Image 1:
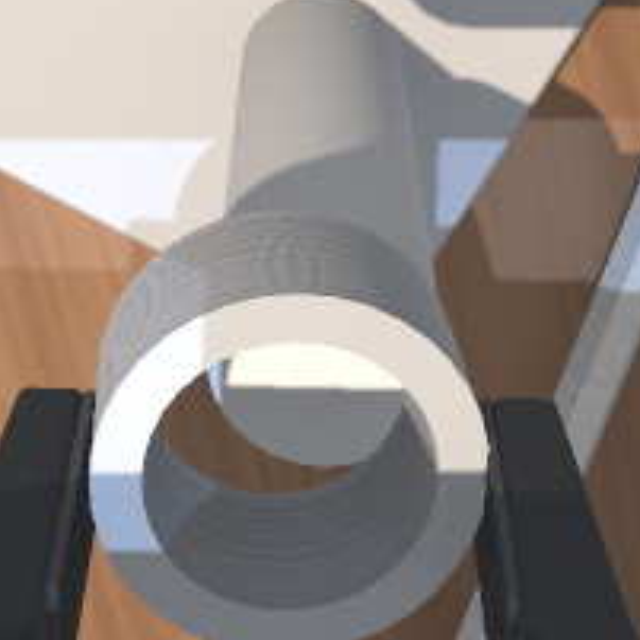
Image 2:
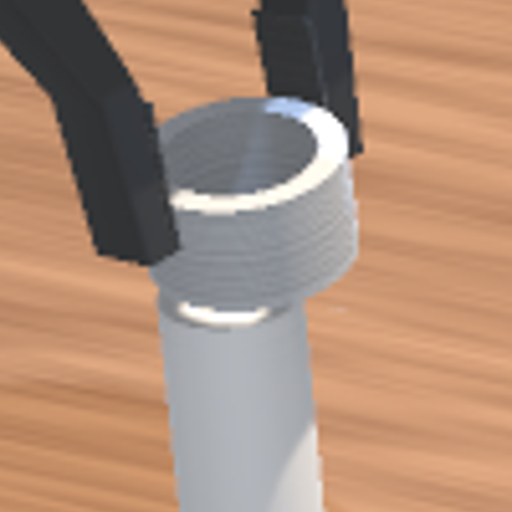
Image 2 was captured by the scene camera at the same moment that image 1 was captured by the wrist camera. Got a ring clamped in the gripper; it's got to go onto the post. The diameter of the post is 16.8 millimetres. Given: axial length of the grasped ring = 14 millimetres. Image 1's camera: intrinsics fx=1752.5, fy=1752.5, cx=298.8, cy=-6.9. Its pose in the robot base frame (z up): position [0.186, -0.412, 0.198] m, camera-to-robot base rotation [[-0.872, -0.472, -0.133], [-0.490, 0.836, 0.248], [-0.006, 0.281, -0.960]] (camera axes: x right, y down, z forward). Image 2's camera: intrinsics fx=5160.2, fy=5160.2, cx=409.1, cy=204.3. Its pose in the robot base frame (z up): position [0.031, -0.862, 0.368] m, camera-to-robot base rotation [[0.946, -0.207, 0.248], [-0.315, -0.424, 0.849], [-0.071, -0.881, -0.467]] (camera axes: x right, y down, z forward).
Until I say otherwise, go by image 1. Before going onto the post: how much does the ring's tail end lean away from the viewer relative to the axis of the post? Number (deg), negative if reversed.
-2
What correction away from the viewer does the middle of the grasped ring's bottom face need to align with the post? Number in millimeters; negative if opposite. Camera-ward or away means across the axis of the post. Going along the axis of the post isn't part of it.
0.9
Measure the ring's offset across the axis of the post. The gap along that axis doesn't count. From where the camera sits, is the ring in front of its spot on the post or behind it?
in front
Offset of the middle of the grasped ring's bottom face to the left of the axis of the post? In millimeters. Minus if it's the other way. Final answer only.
3.4
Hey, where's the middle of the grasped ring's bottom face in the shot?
(277, 375)
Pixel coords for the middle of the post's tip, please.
(326, 360)
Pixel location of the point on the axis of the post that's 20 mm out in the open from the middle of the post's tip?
(329, 523)
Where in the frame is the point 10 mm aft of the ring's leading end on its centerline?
(287, 449)
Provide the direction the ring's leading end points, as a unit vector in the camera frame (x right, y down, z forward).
[-0.07, -0.26, 0.96]
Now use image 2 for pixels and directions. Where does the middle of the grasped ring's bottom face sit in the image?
(253, 254)
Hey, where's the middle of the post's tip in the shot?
(230, 293)
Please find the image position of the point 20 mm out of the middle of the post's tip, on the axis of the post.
(214, 137)
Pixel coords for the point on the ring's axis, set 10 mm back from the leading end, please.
(243, 180)
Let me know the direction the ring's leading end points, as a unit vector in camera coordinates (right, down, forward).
[0.10, 0.84, 0.53]
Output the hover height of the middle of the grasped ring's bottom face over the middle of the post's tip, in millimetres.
3.8
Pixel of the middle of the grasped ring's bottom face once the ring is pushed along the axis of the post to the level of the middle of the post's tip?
(256, 283)
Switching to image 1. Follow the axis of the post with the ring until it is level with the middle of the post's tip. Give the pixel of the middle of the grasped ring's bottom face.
(278, 348)
